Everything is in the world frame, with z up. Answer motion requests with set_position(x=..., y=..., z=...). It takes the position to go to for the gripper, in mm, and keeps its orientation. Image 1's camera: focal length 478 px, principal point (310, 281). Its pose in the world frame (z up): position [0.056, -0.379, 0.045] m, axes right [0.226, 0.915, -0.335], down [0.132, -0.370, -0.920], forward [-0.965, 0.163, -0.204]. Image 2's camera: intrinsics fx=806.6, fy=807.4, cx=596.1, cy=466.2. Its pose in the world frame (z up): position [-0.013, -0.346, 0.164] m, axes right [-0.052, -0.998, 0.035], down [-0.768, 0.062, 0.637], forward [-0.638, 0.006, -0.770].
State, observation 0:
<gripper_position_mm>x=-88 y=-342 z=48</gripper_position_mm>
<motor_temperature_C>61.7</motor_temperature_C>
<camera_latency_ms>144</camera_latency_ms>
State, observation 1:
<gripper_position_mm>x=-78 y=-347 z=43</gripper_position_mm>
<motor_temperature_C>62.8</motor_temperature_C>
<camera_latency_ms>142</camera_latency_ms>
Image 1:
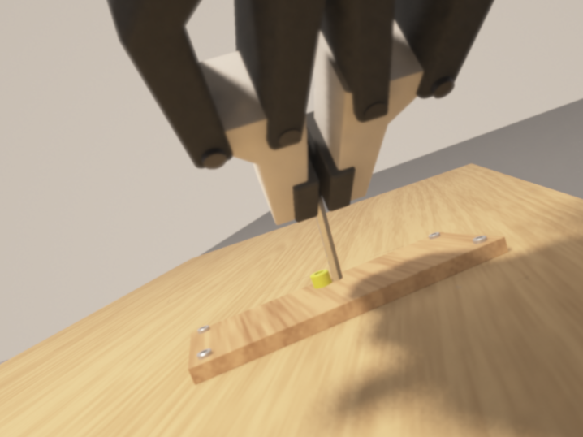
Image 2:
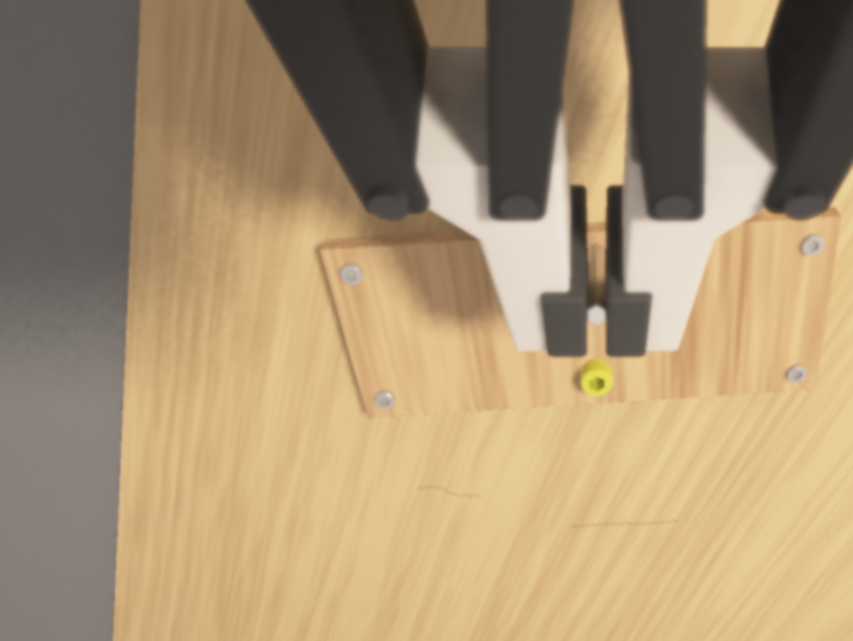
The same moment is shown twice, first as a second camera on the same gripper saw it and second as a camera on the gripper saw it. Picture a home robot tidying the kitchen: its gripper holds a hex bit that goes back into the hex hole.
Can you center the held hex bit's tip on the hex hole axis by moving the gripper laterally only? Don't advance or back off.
set_position(x=-111, y=-345, z=43)
